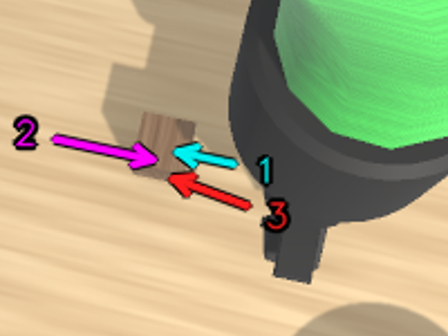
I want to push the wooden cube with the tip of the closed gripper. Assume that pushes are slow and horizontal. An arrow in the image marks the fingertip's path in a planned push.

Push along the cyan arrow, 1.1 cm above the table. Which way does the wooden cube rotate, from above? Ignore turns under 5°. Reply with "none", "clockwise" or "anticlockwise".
none
